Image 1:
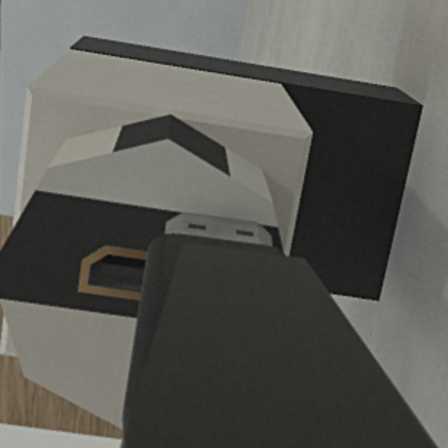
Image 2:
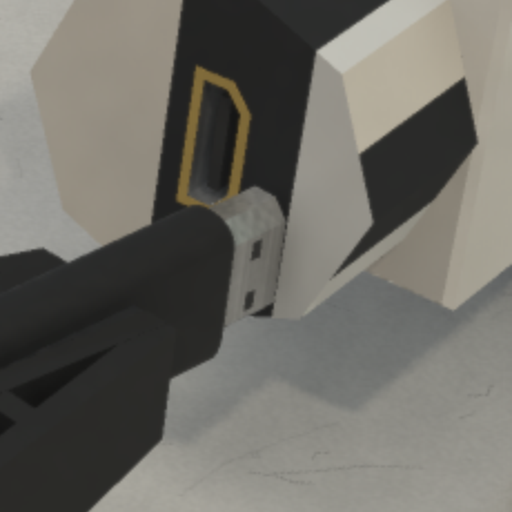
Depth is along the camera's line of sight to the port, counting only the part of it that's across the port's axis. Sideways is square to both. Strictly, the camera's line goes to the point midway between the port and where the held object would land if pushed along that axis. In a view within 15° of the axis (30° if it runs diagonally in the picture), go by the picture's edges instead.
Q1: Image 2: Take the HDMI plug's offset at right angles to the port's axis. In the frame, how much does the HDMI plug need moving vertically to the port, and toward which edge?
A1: 11.8 mm, toward the top edge
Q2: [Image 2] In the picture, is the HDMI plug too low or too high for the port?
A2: It's too low in the picture.
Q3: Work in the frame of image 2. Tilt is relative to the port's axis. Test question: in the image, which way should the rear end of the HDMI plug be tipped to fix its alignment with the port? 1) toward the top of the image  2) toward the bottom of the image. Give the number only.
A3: 2
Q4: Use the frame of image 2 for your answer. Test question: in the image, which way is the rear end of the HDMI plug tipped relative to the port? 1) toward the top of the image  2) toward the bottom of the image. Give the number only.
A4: 1
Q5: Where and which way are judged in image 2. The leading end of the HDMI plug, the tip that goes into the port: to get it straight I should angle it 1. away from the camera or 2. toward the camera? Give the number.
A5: 1
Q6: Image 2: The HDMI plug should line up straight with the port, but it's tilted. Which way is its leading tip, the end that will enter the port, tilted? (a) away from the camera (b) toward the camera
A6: b
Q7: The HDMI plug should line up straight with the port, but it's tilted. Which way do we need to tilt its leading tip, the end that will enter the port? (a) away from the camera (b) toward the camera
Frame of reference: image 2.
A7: a
